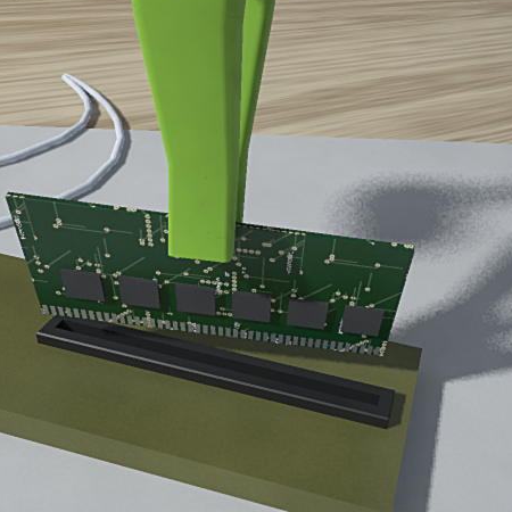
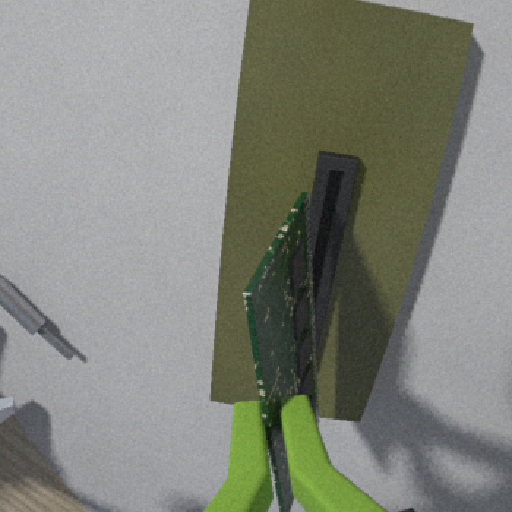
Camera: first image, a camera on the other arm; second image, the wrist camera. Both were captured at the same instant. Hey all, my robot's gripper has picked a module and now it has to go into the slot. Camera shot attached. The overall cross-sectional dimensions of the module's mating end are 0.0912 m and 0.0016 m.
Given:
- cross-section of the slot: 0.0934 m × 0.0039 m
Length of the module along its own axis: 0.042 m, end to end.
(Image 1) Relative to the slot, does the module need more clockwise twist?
Yes.

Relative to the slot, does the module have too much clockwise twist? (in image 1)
No.

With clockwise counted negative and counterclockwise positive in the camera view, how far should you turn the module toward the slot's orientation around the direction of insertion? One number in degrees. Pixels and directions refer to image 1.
-11°

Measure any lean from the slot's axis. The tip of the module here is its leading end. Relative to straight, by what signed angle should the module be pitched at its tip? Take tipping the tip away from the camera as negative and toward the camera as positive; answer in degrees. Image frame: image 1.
+13°

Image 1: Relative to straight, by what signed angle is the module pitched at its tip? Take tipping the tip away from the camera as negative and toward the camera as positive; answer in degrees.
-13°

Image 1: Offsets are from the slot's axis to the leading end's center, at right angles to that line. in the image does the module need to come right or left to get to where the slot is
left

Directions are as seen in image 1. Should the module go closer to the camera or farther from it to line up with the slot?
Closer
